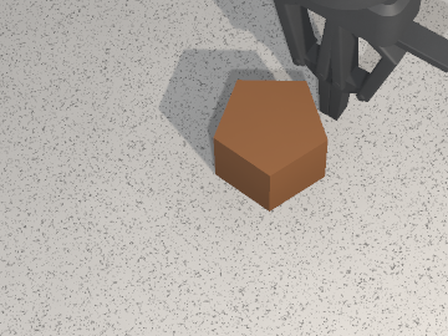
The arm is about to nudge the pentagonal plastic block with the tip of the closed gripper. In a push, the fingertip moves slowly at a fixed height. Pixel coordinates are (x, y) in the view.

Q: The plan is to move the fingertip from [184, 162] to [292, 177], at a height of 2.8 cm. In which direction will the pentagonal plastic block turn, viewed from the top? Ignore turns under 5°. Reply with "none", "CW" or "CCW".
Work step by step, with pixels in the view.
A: In the view, it goes mostly right.
The center of mass is at [270, 141]. Projected to the push's height, it's at [270, 136].
The push's line passes below the center of mass.
Pushing right, below the center of mass, turns it counterclockwise.
Answer: CCW
